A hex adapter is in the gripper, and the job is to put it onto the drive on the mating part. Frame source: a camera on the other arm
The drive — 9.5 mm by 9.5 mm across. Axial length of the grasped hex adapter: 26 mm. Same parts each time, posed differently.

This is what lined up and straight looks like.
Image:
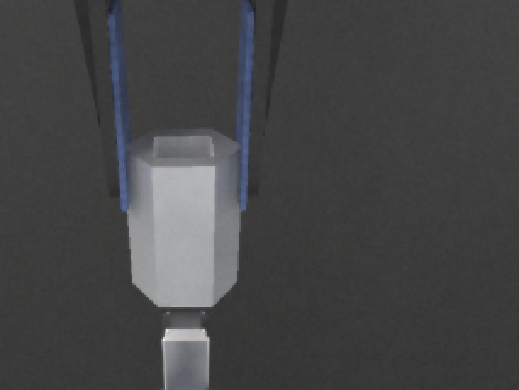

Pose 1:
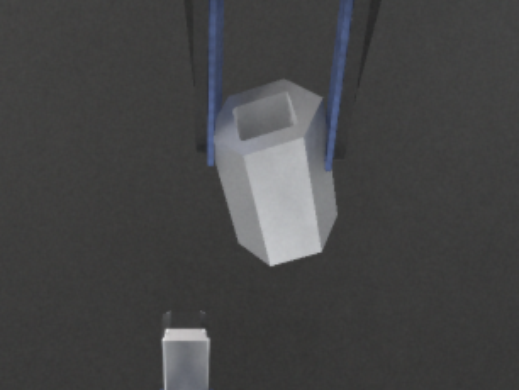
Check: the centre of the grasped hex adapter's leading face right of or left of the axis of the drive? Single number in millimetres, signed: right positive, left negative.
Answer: +19.7
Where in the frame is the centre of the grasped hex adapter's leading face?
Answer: (287, 230)

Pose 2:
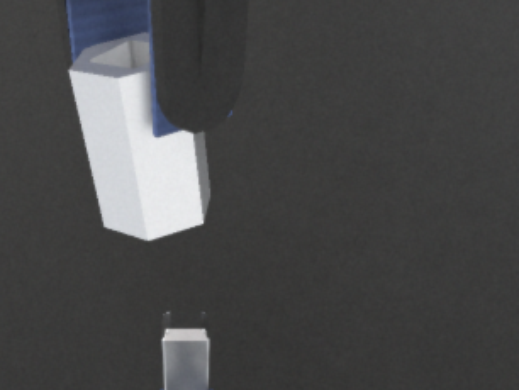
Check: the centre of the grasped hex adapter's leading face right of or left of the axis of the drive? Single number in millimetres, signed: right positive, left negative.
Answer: -4.5
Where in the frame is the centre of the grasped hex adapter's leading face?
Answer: (158, 212)

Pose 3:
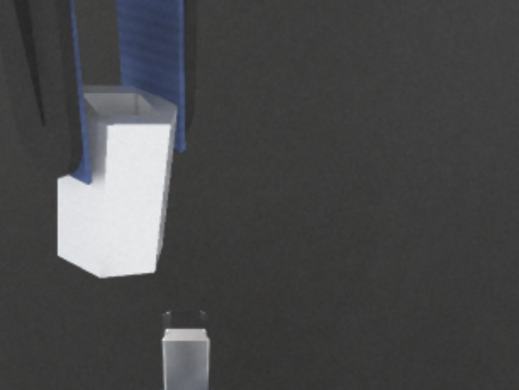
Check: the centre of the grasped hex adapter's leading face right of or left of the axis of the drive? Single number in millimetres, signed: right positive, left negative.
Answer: -13.5
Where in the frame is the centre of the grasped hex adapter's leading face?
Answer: (111, 251)

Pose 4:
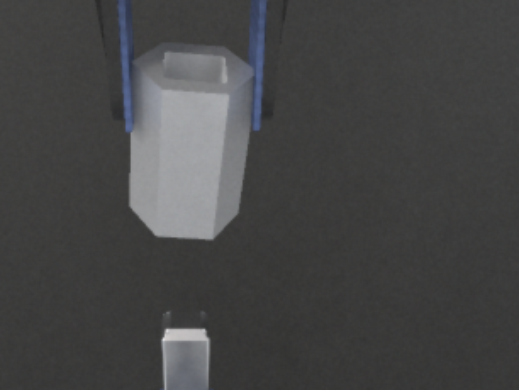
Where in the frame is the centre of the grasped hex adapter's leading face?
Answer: (184, 211)

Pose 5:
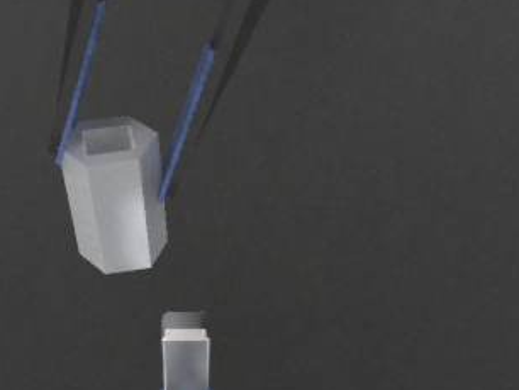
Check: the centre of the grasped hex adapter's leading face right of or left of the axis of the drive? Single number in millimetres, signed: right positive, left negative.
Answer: -12.4
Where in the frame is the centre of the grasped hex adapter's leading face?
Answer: (123, 248)
